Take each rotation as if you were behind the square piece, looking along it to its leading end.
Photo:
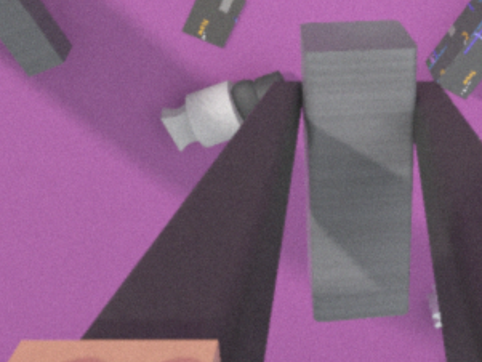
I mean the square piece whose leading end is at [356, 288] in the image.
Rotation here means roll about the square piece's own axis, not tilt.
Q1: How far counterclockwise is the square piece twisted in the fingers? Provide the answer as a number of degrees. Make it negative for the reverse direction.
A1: +7
